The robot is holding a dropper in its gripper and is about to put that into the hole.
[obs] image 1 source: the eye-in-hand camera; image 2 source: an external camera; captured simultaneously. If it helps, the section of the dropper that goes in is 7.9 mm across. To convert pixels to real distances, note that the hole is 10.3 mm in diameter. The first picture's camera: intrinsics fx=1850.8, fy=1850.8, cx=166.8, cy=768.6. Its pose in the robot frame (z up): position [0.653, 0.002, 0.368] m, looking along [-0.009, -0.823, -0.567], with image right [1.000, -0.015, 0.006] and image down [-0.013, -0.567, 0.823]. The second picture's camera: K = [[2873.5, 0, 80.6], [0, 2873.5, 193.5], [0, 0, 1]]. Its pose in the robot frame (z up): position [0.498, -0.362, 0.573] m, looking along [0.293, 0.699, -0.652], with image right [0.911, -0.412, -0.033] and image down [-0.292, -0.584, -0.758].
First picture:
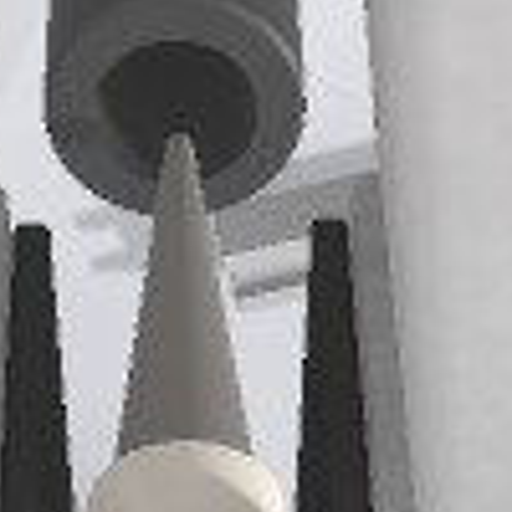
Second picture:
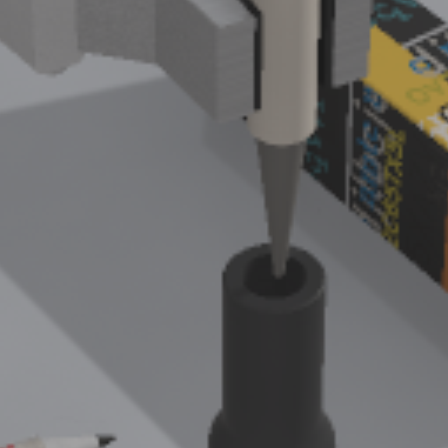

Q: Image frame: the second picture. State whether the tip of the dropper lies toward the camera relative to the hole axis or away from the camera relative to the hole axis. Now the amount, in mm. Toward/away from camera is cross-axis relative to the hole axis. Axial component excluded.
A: toward, 0.9 mm
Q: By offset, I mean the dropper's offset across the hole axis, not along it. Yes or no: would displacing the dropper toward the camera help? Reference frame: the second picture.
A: No
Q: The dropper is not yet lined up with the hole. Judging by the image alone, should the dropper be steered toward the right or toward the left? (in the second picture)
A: Toward the left
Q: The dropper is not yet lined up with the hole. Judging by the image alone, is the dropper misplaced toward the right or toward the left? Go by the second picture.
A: Toward the right
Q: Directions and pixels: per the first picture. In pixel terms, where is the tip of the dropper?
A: (179,144)
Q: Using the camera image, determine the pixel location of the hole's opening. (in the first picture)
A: (174,115)
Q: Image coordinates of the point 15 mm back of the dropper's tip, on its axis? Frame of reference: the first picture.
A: (181,311)
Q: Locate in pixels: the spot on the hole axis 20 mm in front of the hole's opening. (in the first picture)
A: (177,340)
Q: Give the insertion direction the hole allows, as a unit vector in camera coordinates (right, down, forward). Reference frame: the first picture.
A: [-0.01, -0.82, 0.57]
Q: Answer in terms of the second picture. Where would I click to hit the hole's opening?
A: (274,276)
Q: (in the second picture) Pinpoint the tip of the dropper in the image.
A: (279,273)
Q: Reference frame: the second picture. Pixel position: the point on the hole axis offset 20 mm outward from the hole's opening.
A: (275,178)
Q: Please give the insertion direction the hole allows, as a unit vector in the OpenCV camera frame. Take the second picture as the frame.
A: [0.03, 0.76, 0.65]
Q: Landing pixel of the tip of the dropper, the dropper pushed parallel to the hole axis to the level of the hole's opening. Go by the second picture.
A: (279,279)
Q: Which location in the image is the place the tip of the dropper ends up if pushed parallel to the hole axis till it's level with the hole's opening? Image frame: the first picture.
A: (179,130)
